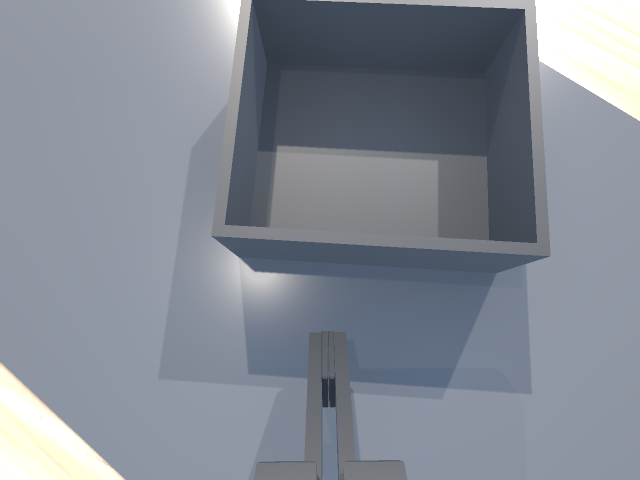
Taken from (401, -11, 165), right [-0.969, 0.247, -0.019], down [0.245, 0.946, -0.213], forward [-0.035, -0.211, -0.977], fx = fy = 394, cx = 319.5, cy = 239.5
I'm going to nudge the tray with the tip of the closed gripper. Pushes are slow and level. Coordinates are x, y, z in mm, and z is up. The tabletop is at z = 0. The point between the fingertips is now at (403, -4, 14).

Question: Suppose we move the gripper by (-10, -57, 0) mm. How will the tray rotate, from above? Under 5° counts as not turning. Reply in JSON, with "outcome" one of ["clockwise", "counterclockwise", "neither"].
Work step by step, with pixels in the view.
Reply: The push goes from (327, 345) to (316, 197).
In the view, it goes mostly up.
The center of mass is at (374, 144).
The push's line passes left of the center of mass.
Pushing up, left of the center of mass, turns it clockwise.
Answer: {"outcome": "clockwise"}

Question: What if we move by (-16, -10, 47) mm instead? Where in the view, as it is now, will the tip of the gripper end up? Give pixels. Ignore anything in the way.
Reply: (376, 299)
